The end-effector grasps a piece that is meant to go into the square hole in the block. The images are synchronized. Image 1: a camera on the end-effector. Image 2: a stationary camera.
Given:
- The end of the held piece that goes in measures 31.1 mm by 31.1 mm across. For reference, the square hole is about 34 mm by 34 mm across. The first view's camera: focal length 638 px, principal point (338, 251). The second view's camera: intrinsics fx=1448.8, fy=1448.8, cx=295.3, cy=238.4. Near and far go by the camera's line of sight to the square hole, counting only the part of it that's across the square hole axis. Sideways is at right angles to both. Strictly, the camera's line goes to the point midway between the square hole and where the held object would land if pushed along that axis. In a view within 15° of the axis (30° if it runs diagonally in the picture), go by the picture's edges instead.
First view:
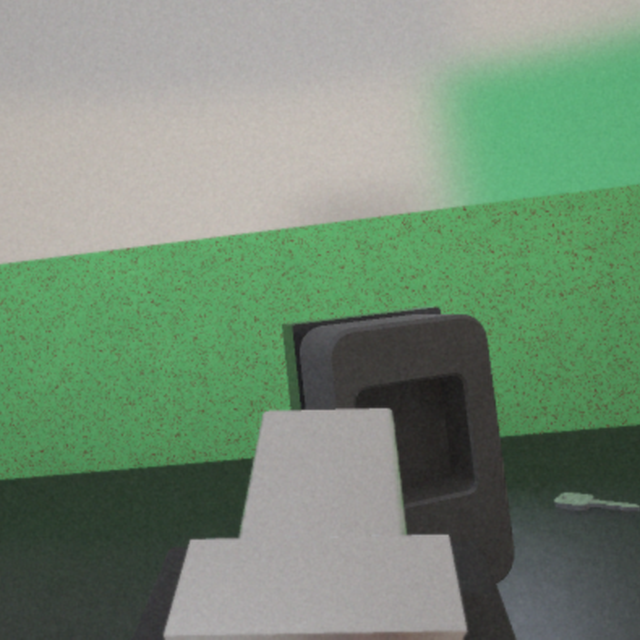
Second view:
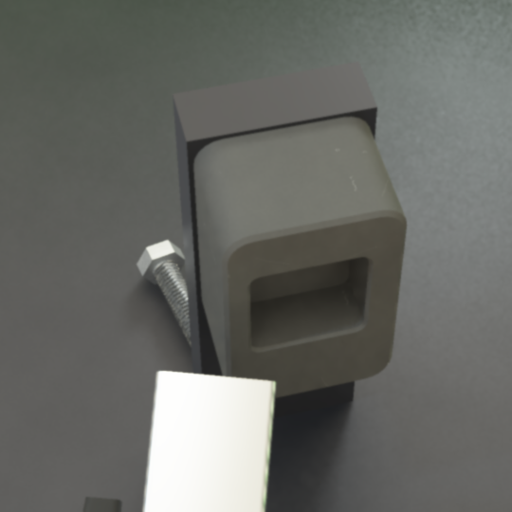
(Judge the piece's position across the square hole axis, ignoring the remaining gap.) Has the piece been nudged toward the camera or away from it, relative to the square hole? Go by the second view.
Toward it

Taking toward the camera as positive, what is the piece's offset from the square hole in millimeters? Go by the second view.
9 mm

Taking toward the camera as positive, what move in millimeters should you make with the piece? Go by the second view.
-9 mm

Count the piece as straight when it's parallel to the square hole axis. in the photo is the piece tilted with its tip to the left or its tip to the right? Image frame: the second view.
right

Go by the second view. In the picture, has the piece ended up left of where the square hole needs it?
Yes

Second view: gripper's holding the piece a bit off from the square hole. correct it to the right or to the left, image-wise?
to the right

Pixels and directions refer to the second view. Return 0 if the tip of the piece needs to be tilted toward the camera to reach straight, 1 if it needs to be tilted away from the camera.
1

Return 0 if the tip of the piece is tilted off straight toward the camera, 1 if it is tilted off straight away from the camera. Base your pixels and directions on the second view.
0

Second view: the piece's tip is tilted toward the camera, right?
yes
